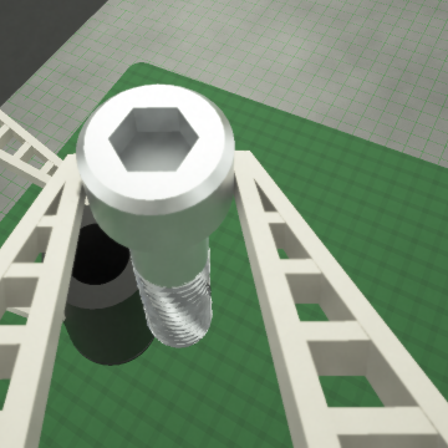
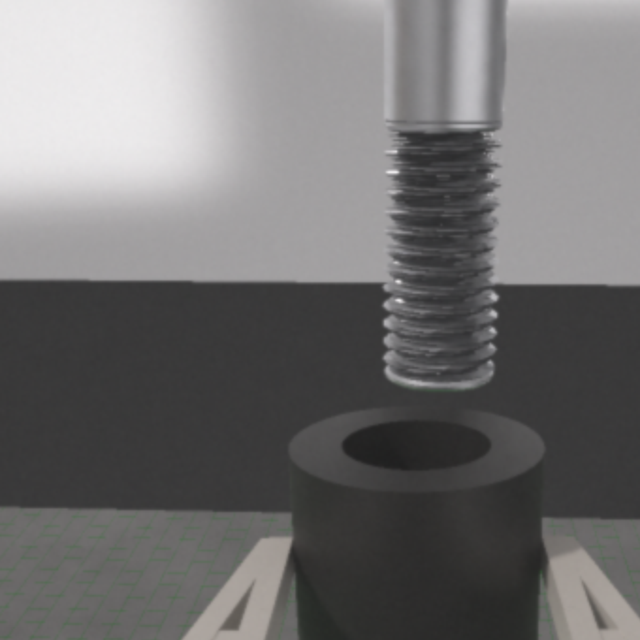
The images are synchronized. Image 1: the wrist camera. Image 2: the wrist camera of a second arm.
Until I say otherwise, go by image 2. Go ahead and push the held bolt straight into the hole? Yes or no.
No. Tilt the held bolt's tail end 2° away from the camera, pivoting on its tip. Move the held bolt 2.9 mm left and 26.6 mm toward the camera. Then guide it straight in.
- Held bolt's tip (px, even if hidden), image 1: (179, 315)
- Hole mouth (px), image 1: (97, 252)
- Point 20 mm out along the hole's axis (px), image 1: (87, 214)
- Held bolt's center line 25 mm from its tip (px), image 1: (172, 270)
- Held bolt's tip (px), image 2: (439, 375)
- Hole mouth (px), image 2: (416, 443)
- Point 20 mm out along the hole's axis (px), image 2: (415, 269)
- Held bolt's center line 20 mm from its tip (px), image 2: (441, 234)
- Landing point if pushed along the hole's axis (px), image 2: (439, 381)
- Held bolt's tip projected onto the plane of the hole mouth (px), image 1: (179, 316)
